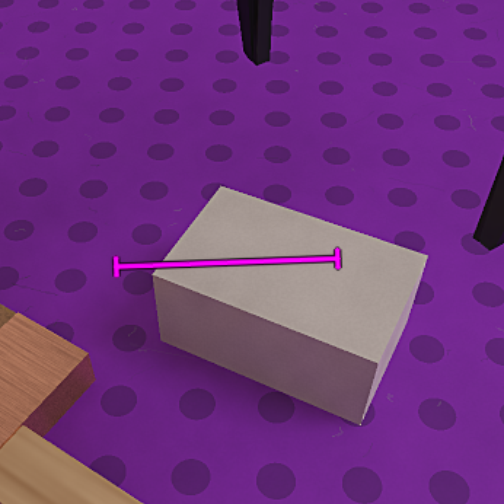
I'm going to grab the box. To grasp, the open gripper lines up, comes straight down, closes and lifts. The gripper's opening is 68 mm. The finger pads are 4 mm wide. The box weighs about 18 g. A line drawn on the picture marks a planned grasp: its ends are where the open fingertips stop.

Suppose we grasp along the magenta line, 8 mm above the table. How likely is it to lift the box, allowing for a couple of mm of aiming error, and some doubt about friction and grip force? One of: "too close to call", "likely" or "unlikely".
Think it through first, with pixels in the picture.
Open fingertips: [116, 266] and [337, 258]
Way in: clear.
The fingers overlap it by 21 mm from their tips.
They meet a corner or a slope.
That's too steep for friction to hold.
Answer: unlikely
